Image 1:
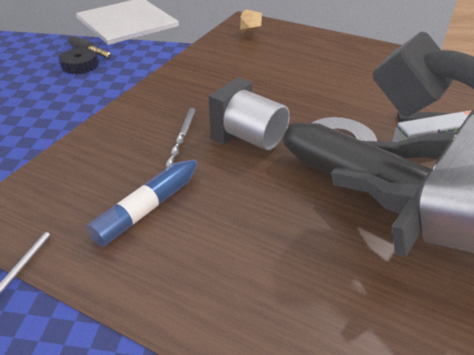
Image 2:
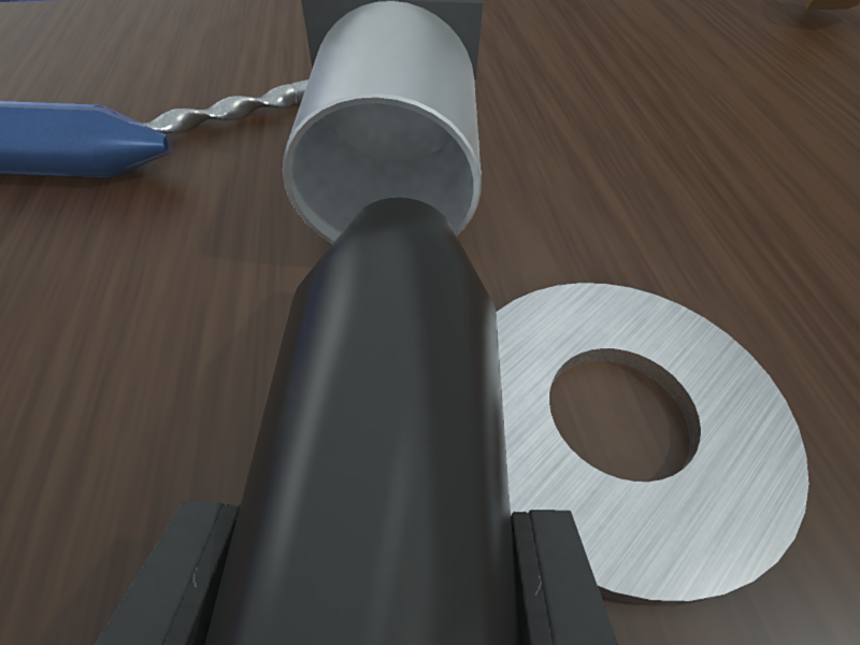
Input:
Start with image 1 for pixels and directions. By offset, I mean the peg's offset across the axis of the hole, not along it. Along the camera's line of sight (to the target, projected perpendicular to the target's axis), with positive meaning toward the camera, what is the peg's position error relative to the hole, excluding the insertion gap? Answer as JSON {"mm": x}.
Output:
{"mm": -4.9}
